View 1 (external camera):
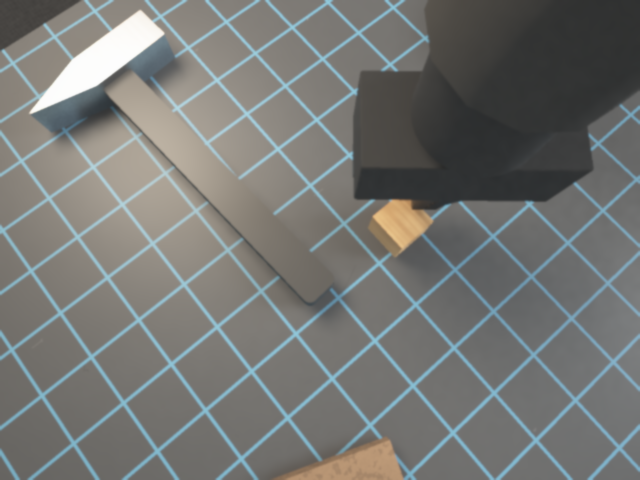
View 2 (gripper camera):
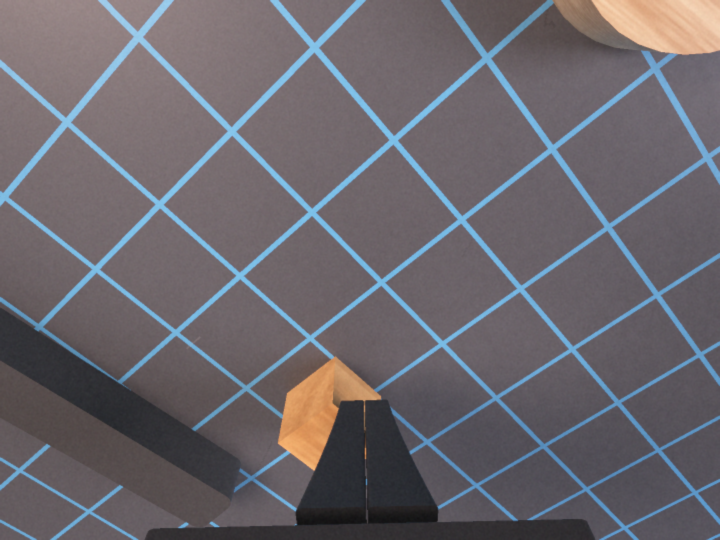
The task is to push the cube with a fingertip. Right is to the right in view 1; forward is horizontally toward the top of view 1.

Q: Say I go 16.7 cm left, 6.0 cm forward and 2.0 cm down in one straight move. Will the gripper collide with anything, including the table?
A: Yes.
